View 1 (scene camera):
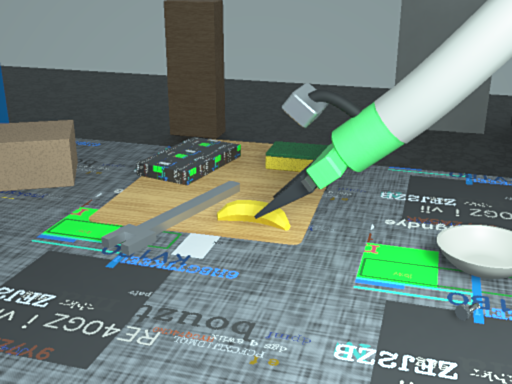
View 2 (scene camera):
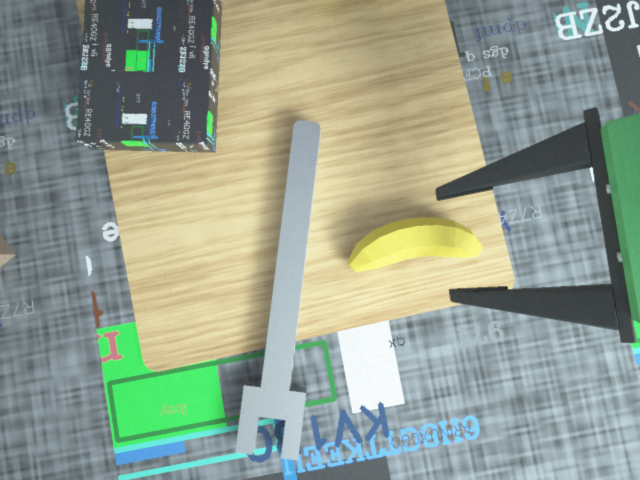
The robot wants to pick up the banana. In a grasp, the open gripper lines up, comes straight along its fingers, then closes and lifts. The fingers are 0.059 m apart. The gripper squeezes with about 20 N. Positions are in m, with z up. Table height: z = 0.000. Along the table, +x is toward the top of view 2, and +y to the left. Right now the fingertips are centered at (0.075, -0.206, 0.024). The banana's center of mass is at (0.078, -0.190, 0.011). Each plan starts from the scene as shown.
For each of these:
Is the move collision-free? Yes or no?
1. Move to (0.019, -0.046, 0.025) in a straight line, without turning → Yes
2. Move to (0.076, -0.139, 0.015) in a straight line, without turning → Yes
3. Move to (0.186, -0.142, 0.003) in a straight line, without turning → No
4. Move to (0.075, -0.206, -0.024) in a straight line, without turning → No
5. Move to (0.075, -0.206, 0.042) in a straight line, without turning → Yes
